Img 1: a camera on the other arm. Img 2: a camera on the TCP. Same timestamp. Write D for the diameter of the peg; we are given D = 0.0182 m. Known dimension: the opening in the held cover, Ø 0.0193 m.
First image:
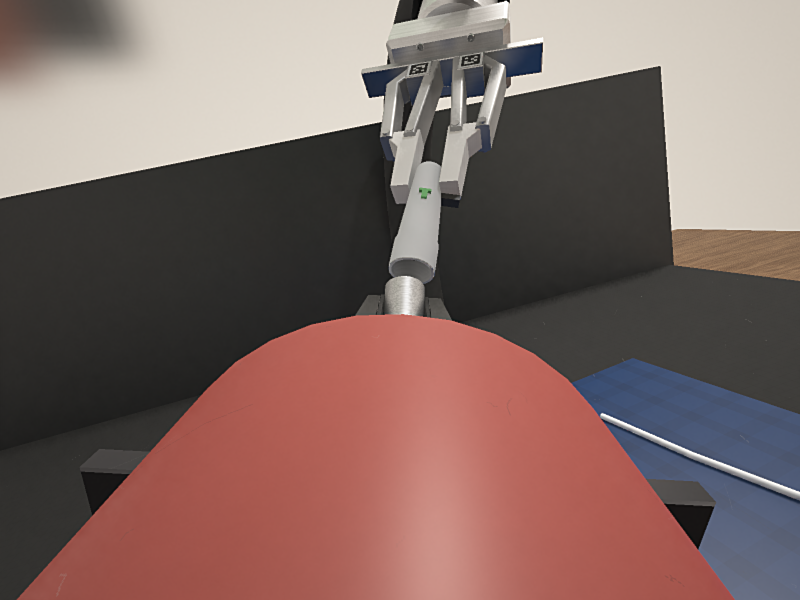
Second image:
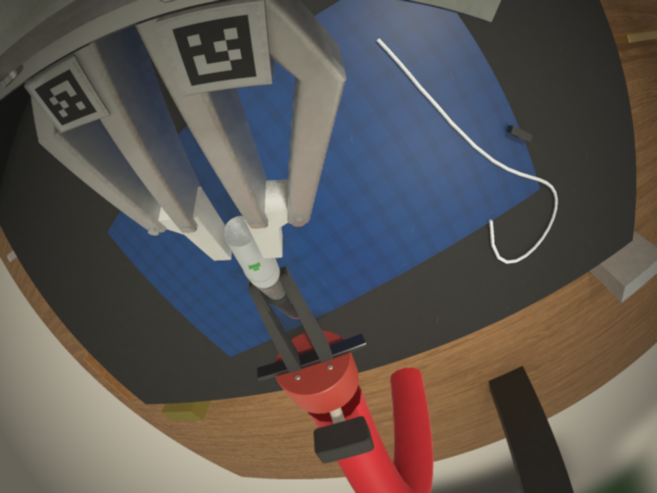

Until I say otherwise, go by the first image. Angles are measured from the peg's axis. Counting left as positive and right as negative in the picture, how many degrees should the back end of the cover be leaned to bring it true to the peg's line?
7°

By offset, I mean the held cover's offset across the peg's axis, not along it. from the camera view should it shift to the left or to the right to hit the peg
to the left

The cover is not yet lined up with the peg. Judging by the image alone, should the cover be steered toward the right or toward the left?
Toward the left

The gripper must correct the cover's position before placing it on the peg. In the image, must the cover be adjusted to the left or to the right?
To the left

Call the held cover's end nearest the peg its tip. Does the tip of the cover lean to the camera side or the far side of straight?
It leans to the far side, by 4°.

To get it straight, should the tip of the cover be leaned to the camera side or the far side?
Lean it 4° to the camera side.

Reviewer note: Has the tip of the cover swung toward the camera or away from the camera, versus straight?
The tip has swung 4° away from the camera.
